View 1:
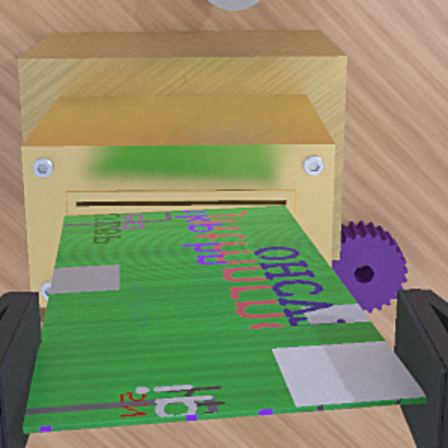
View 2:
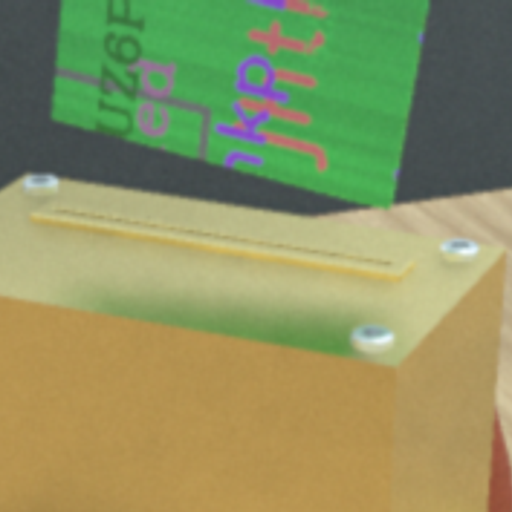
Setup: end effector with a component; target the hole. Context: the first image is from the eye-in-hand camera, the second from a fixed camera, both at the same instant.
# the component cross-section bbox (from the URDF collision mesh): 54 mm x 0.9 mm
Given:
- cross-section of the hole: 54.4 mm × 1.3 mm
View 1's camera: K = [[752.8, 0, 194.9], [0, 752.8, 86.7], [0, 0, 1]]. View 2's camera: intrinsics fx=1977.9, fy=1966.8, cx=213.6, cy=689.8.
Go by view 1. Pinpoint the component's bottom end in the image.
(176, 212)
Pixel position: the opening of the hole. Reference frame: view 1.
(180, 203)
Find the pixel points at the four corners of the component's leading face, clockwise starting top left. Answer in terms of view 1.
(70, 215), (279, 205), (279, 208), (70, 219)
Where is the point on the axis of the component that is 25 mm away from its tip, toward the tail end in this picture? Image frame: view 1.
(186, 249)
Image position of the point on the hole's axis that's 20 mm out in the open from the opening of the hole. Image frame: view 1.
(178, 236)
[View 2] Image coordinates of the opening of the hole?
(216, 234)
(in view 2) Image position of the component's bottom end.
(216, 162)
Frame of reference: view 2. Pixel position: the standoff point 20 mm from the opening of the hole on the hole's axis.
(215, 99)
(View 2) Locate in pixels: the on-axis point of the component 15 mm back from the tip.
(230, 59)
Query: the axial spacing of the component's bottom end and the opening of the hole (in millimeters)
10.1
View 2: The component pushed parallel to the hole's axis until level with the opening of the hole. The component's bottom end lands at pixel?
(217, 229)
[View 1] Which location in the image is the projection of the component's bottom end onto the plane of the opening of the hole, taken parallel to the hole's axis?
(177, 196)
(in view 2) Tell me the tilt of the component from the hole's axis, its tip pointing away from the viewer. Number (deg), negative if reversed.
-1
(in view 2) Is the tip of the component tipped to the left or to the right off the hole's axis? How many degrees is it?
8 degrees left
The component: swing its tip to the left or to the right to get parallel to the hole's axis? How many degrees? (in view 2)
8 degrees right
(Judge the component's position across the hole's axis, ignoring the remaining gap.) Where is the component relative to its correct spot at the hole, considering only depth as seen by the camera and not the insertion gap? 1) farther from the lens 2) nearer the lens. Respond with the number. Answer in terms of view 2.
1
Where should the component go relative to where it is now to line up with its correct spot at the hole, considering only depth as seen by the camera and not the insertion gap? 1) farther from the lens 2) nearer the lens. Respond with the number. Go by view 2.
2
